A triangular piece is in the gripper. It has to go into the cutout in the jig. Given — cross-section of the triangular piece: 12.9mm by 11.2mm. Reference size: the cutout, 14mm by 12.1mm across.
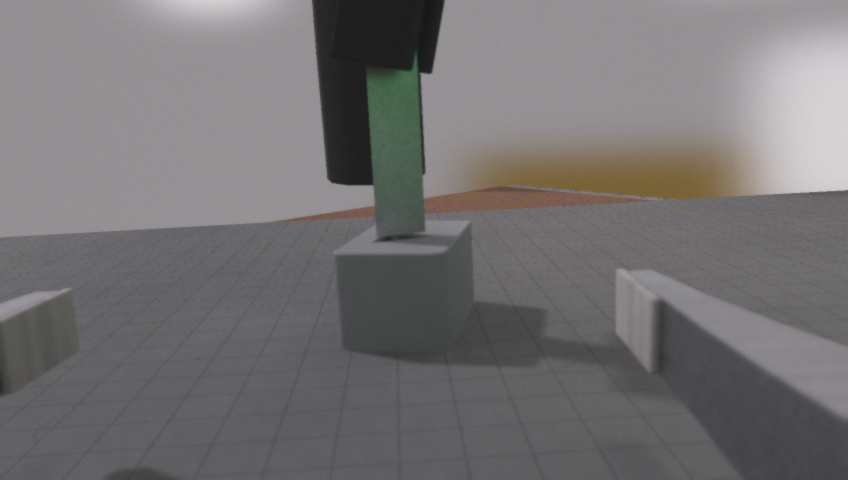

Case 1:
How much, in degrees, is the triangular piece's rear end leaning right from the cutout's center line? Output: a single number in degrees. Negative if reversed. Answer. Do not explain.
0
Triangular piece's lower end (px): (397, 232)
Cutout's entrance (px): (397, 236)
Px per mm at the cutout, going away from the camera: 0.7
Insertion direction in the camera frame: [0.05, 0.98, 0.19]
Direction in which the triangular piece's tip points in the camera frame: [0.05, 0.98, 0.19]
